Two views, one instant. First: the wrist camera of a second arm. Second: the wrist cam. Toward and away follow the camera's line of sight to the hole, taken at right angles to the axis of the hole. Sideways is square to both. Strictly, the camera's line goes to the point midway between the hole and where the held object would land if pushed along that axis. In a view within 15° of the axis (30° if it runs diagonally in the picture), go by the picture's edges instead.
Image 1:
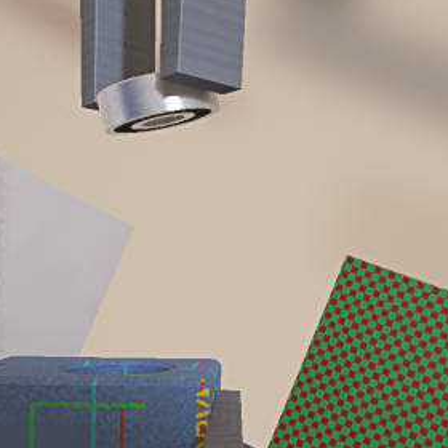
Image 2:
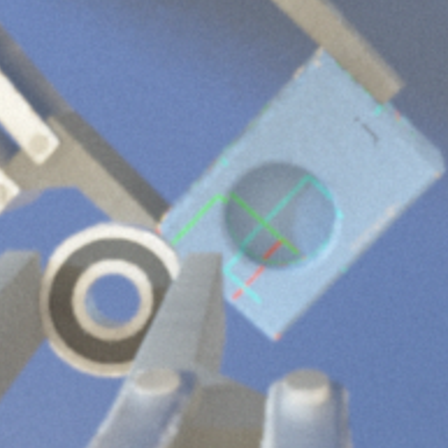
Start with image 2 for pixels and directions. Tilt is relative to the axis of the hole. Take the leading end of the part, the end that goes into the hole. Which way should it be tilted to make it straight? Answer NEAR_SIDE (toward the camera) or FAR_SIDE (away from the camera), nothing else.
NEAR_SIDE
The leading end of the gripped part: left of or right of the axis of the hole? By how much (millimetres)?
left, 21 mm
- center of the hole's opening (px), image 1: (118, 366)
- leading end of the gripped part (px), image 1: (163, 121)
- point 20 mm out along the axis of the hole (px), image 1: (119, 272)
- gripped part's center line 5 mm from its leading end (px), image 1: (157, 94)
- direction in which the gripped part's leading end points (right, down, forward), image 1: [0.21, 0.97, 0.10]
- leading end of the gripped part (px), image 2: (120, 293)
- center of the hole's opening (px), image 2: (280, 218)
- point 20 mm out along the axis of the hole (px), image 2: (271, 253)
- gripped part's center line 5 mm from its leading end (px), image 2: (114, 298)
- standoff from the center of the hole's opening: 48 mm
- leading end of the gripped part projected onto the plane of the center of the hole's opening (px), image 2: (177, 200)
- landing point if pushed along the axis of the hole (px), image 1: (159, 380)
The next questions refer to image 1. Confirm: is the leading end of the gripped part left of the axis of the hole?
no
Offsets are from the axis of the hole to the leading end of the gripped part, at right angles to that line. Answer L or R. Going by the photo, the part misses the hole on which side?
R
